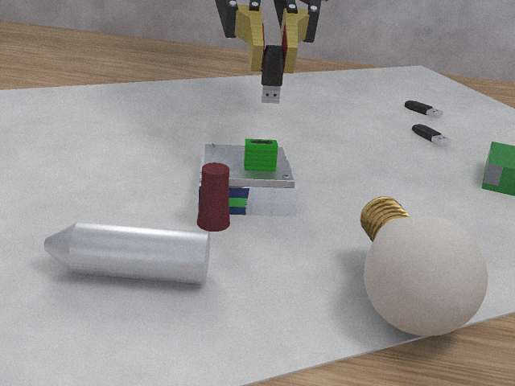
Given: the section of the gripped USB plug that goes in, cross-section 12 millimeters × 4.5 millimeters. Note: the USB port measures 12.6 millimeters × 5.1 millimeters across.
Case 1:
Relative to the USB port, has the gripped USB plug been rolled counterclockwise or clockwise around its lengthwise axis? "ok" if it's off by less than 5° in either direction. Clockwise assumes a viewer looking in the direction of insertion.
ok

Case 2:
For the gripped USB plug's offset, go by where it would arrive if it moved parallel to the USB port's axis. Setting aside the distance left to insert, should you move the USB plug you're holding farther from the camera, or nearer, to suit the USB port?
Nearer

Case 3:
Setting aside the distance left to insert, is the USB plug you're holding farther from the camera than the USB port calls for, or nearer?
Farther

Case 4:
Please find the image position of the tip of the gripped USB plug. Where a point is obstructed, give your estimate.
[270, 102]

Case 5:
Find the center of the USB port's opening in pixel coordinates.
[261, 142]

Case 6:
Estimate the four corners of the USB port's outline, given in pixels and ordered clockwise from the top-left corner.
[252, 140], [270, 141], [271, 143], [252, 142]

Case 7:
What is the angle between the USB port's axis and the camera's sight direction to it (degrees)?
74

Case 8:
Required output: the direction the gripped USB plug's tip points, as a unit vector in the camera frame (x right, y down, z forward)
[-0.07, 0.93, 0.37]

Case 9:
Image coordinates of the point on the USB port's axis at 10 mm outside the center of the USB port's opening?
[262, 127]

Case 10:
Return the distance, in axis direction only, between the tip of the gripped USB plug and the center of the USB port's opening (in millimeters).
25.9

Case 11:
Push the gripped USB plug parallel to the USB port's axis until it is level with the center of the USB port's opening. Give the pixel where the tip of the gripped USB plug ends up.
[267, 139]

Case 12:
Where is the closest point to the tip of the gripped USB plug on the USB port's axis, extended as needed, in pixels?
[264, 104]

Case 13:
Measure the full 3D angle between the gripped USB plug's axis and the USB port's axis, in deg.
1
